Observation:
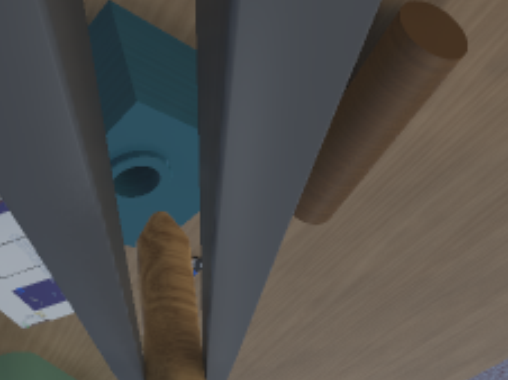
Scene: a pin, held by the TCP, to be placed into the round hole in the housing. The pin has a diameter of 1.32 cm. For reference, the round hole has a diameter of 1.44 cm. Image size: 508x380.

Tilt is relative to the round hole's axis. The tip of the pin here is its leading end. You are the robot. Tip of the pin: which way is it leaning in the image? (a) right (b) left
a
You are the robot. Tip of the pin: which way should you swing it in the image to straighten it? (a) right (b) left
b
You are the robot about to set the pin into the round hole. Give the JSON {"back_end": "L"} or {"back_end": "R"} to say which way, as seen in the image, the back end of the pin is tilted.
{"back_end": "L"}
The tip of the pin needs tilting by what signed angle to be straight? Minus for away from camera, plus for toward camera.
+4°
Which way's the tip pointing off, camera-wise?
Away from the camera.
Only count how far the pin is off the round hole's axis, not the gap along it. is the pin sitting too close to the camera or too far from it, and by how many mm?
too close to the camera, 22.1 mm
